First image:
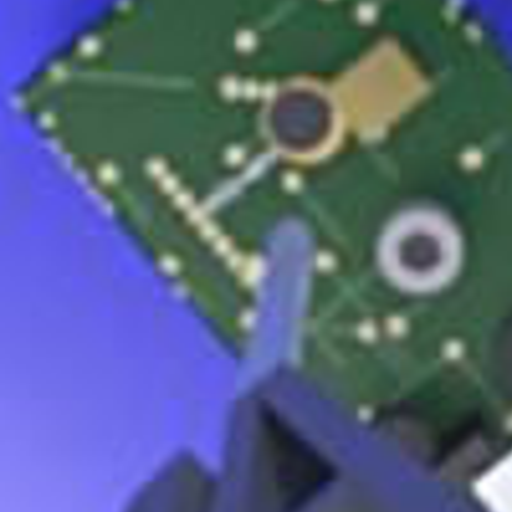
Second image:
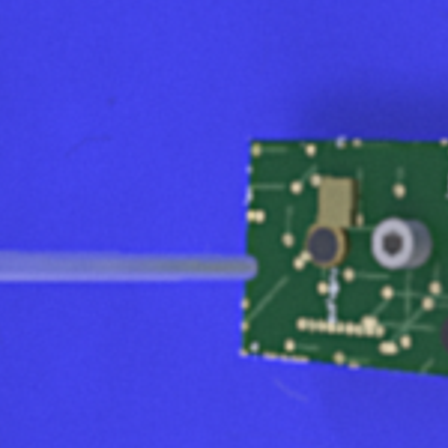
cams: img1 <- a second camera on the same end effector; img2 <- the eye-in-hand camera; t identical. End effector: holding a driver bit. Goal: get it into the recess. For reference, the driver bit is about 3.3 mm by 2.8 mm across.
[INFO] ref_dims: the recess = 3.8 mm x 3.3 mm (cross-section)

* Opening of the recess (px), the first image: (419, 252)
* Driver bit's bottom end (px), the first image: (292, 238)
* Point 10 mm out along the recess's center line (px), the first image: (421, 280)
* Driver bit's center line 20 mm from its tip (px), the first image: (281, 302)
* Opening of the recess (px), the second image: (392, 243)
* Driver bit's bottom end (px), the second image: (249, 267)
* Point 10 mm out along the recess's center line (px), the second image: (352, 242)
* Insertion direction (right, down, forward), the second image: [0.61, 0.02, 0.79]
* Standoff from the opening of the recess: 19.4 mm
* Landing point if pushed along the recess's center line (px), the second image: (332, 267)
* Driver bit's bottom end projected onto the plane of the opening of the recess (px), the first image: (301, 188)
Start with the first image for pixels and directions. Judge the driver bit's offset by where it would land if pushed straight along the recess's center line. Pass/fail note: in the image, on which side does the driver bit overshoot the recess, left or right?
Left
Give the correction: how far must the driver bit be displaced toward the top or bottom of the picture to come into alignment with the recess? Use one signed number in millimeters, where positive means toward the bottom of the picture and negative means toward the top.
+5.0 mm
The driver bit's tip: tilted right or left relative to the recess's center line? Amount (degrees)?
0°
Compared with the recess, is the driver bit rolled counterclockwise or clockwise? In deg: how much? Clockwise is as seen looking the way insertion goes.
Can't tell exactly from this view: somewhere between 4° clockwise and 26° counterclockwise. I'd look again from closer, or from another side.
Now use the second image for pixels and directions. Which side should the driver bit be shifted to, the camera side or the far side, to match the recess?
The camera side, 10.1 mm.
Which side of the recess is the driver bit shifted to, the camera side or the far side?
The far side, 10.1 mm.
